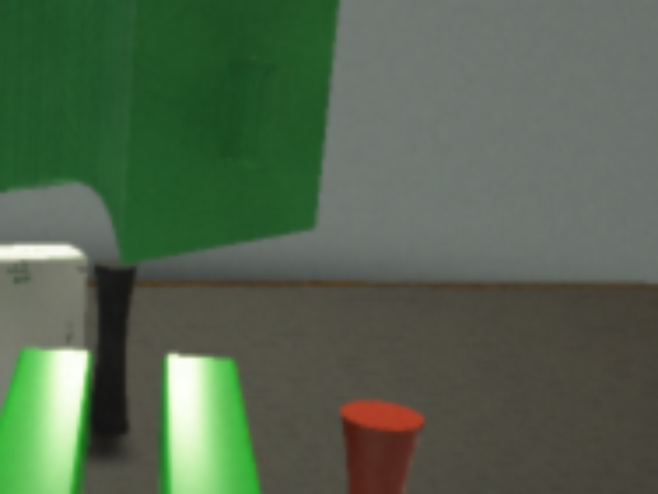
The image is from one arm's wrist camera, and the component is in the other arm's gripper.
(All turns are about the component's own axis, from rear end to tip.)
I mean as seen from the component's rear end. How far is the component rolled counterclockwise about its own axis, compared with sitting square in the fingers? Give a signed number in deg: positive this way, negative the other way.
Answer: -5
